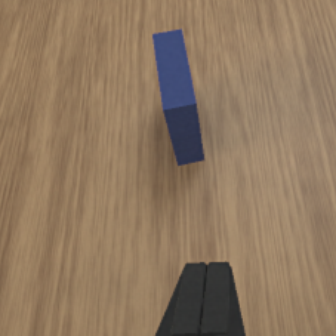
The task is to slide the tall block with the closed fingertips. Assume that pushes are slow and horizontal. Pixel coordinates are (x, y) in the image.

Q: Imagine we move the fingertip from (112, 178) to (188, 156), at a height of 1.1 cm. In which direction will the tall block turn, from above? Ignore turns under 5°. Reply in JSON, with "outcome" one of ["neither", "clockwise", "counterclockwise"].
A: {"outcome": "counterclockwise"}
